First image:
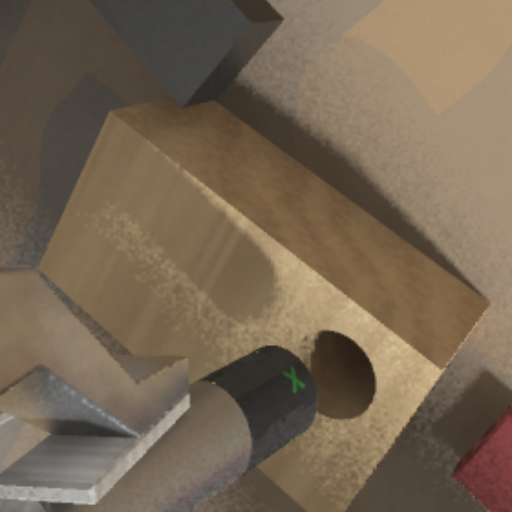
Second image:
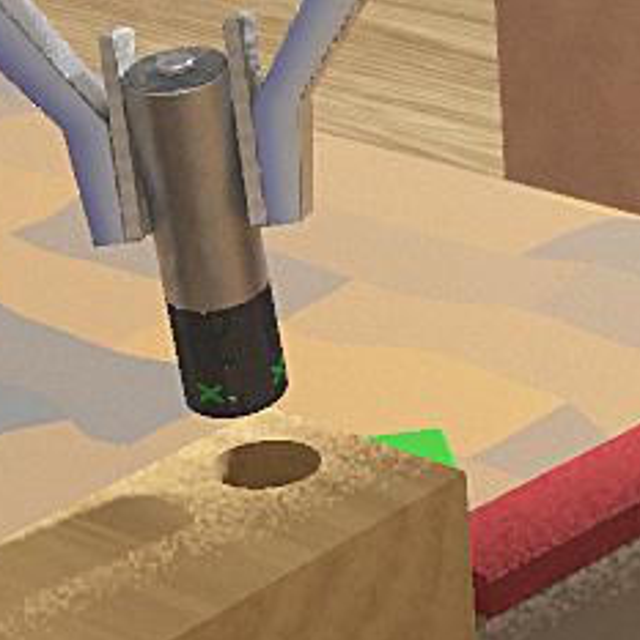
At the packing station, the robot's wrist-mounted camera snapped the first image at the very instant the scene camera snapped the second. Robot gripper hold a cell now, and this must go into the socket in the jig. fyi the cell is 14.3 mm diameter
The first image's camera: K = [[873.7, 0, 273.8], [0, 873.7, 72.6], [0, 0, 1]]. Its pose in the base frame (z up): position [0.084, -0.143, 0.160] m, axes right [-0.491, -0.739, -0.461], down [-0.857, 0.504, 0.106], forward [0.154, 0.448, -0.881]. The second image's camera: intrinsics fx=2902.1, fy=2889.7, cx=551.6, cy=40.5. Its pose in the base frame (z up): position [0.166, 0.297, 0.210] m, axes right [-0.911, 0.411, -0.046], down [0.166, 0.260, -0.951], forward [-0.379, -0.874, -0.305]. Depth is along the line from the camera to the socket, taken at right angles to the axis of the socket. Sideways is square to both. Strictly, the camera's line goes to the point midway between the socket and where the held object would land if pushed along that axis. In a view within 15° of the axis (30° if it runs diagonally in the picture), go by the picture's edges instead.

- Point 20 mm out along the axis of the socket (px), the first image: (278, 430)

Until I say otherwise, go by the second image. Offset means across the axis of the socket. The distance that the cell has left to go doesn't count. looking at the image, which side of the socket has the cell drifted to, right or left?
left
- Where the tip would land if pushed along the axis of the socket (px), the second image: (244, 474)
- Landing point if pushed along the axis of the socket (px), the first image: (314, 358)
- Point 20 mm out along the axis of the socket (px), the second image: (254, 333)
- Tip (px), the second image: (237, 392)

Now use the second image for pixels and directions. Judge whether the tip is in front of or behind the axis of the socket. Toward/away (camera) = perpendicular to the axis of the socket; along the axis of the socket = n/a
In front

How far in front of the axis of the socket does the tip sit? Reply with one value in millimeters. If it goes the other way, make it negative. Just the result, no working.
+2.7
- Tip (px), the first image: (280, 389)
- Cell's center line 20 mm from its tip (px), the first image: (198, 439)
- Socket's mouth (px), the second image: (265, 464)
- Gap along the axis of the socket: 12.5 mm

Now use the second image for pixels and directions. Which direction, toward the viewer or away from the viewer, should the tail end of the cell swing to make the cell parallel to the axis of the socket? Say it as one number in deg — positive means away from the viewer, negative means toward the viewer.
+6.4

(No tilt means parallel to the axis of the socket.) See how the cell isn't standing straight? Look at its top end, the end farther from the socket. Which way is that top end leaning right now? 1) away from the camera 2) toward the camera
2
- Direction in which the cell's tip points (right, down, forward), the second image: [0.12, 0.90, 0.42]
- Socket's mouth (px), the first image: (332, 375)
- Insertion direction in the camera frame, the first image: [0.46, -0.11, 0.88]

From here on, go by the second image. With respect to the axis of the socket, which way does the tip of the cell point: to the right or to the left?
Right
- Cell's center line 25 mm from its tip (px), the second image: (207, 234)
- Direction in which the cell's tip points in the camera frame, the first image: [0.57, -0.05, 0.82]

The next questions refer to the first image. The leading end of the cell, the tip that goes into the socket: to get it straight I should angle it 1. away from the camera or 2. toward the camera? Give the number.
1
